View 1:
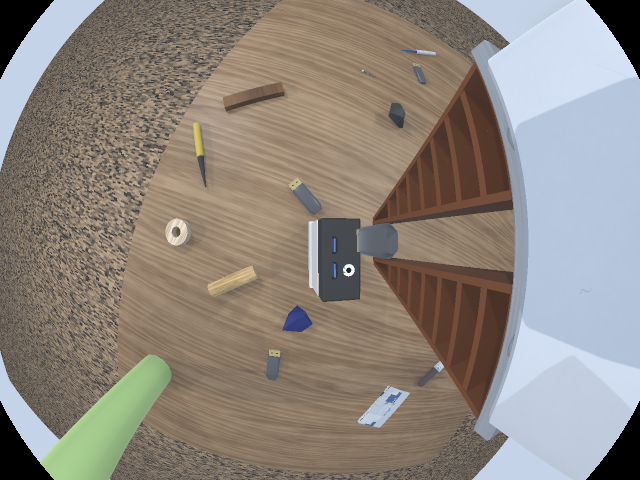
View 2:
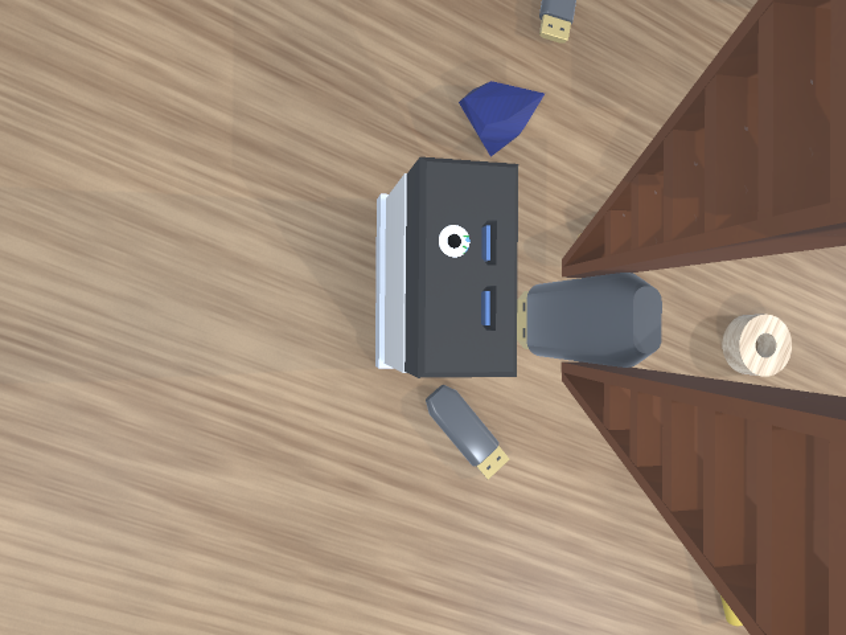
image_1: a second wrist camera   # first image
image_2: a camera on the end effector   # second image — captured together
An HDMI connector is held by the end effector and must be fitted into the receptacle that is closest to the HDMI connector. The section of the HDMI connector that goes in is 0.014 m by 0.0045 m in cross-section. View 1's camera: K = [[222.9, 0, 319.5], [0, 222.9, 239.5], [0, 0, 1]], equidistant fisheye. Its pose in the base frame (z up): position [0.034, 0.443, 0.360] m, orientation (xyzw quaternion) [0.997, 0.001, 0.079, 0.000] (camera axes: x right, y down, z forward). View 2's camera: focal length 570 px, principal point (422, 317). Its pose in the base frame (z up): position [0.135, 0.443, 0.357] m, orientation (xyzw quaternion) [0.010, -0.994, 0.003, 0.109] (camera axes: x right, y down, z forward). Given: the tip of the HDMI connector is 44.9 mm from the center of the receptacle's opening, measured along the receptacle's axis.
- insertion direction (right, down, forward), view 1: [-0.16, 0.00, 0.99]
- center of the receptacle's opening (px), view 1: (335, 245)
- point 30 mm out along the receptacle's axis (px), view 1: (344, 246)
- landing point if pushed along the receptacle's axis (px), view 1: (342, 240)
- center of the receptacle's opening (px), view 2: (488, 308)
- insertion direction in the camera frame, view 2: [-0.22, 0.00, 0.98]
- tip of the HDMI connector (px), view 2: (525, 320)

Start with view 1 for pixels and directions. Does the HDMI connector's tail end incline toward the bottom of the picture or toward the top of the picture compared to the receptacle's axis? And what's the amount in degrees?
0 deg

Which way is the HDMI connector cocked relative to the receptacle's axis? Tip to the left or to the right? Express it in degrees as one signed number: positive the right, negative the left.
2

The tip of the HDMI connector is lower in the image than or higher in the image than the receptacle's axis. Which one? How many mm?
higher, 3.9 mm

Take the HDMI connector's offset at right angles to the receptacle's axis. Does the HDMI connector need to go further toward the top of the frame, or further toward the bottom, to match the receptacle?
Further toward the bottom
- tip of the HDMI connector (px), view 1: (360, 240)
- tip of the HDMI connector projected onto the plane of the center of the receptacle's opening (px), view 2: (470, 319)
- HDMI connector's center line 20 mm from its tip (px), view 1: (370, 240)

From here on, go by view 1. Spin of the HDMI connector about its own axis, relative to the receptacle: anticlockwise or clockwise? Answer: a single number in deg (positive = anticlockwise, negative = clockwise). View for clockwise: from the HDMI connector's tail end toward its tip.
0

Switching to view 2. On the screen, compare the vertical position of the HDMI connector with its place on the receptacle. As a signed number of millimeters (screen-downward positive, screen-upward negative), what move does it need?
-3.6 mm

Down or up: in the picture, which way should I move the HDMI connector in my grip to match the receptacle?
up

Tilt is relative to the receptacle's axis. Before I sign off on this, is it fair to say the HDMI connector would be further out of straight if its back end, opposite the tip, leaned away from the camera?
Yes
